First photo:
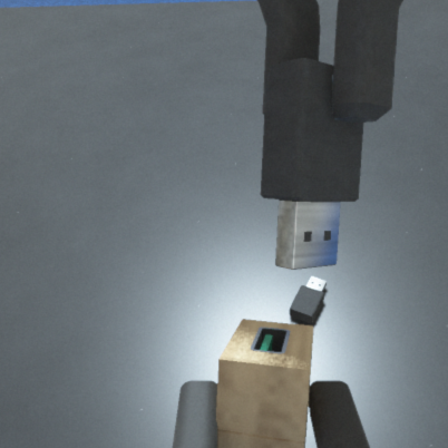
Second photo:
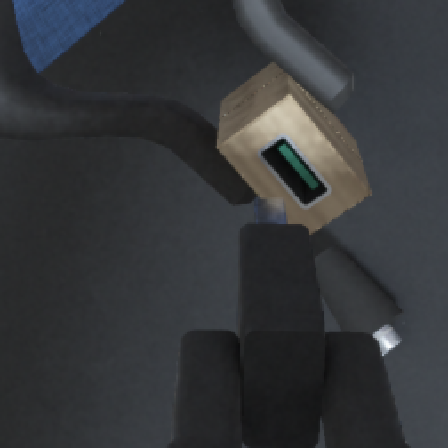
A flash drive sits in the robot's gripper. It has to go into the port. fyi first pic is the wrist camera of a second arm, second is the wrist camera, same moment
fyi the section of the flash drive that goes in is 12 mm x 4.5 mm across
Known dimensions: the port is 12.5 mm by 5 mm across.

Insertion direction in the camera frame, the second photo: [0.05, -0.35, 0.93]
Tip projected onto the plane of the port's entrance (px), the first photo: [301, 343]
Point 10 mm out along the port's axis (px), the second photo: [297, 199]
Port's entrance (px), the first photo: [271, 339]
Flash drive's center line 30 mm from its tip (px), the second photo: [279, 363]
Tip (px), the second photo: [268, 232]
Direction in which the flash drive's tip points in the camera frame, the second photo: [0.02, -0.38, 0.93]
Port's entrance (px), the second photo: [294, 171]
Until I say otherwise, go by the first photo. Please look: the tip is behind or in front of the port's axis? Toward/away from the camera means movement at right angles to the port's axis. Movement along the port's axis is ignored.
In front
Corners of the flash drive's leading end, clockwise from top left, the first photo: [274, 266], [318, 261], [337, 265], [292, 270]
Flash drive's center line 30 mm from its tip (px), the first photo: [316, 98]
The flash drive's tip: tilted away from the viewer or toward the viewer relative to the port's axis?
Toward
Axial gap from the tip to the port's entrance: 14.8 mm
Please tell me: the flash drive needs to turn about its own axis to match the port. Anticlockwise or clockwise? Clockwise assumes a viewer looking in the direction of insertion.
Anticlockwise
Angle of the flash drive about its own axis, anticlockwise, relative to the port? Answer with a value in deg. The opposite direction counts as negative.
-40
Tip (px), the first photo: [306, 265]
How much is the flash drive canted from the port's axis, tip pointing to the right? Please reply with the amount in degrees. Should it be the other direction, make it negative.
0
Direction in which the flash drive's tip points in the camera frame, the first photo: [-0.04, 0.99, 0.09]
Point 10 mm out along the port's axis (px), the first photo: [274, 288]
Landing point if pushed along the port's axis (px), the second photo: [266, 189]
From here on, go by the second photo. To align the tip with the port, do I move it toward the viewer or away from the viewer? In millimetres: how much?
Toward, 2.9 mm
